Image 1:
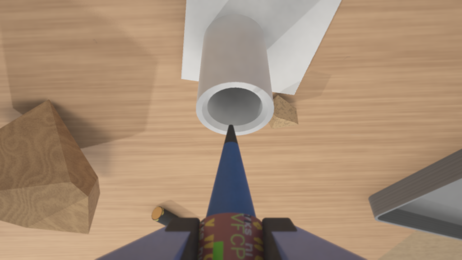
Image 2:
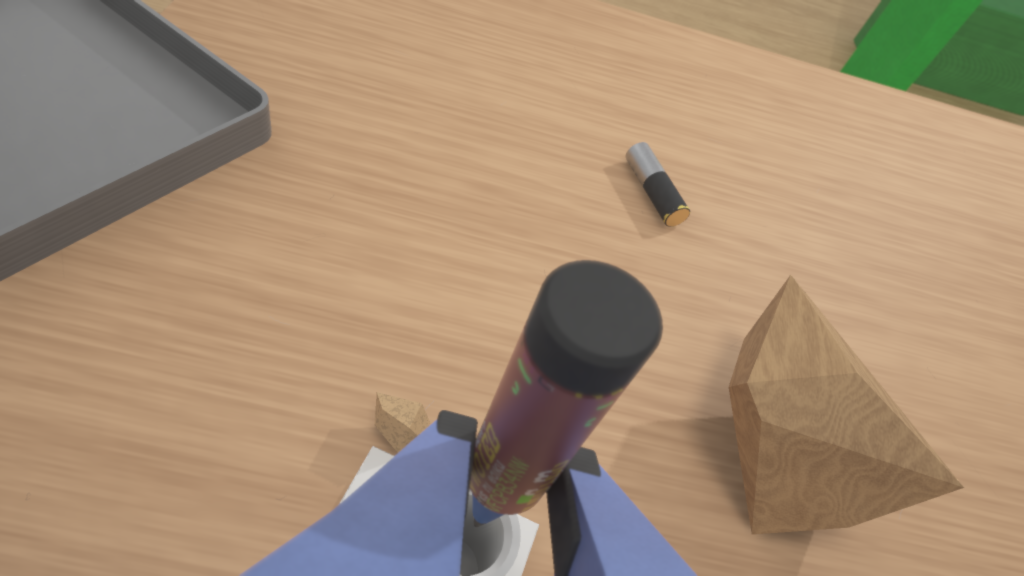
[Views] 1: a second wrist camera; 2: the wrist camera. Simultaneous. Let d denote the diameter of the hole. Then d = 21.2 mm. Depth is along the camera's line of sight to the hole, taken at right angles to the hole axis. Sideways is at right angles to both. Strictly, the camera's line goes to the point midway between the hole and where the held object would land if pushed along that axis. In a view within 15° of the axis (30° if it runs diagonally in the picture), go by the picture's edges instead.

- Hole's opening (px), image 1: (234, 111)
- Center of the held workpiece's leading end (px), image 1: (231, 126)
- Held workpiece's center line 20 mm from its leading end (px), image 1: (231, 173)
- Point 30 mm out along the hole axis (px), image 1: (235, 182)
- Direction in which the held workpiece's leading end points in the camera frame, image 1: [0.00, -0.78, 0.63]
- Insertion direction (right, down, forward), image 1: [0.00, -0.78, 0.63]
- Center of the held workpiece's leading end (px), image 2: (476, 523)
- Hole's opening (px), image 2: (466, 531)
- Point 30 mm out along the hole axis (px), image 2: (488, 493)
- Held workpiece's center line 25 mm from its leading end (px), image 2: (496, 491)
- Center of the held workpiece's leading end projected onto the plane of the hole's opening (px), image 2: (472, 531)
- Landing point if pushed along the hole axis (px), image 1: (231, 112)

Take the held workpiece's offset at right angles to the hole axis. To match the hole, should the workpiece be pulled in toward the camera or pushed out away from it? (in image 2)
Pulled in

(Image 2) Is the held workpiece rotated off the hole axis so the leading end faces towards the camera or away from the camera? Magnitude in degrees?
0.2° away

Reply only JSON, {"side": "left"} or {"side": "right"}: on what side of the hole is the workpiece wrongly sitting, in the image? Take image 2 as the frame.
{"side": "right"}

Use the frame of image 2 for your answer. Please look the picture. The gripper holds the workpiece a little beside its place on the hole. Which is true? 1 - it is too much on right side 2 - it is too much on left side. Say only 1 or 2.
1

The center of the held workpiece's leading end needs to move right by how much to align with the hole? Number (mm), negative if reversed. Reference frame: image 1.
1.5

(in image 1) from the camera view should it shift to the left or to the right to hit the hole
to the right
